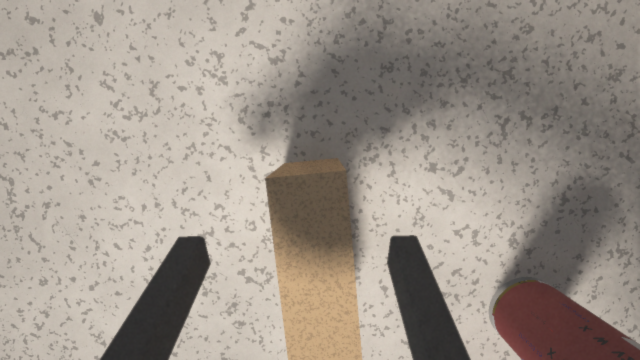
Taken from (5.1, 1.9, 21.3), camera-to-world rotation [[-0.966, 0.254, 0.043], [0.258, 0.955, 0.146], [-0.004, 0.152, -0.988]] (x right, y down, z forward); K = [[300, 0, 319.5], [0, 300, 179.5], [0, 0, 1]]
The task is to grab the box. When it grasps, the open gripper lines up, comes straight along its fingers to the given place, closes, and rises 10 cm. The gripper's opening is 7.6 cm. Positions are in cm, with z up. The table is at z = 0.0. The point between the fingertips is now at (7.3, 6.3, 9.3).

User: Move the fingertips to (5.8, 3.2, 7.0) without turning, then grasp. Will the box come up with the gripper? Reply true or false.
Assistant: true

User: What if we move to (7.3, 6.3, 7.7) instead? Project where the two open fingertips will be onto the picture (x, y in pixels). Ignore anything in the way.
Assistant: (220, 238) and (381, 237)

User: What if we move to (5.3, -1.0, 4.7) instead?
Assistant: (231, 84) and (374, 83)

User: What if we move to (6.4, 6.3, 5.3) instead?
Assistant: (248, 219) and (386, 219)

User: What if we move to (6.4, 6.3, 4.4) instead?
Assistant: (252, 215) and (383, 215)

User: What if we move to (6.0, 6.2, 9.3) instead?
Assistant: (235, 242) and (416, 241)

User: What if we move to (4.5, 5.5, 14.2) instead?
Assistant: (229, 270) and (531, 269)

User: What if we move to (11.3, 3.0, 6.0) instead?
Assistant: (137, 187) and (283, 186)
